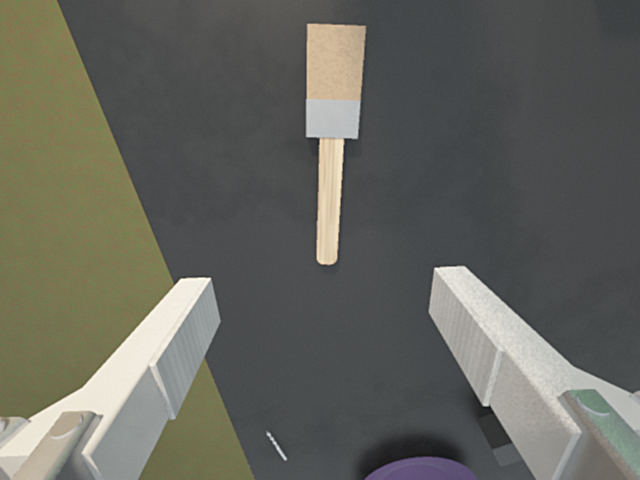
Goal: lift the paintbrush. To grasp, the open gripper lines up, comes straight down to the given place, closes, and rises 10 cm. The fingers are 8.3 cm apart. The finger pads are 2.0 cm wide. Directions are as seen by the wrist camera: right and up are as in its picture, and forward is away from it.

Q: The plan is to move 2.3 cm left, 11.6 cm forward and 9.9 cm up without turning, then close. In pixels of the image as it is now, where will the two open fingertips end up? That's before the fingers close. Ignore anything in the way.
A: (239, 143) and (344, 138)

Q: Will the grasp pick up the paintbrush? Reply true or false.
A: false

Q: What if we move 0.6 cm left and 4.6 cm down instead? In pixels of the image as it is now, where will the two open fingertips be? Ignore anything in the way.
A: (200, 418) and (415, 409)

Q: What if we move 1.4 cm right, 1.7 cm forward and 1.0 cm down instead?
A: (260, 313) and (446, 305)

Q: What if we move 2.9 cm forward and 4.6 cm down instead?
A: (237, 382) and (408, 375)

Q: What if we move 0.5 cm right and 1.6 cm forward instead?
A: (241, 292) and (429, 284)
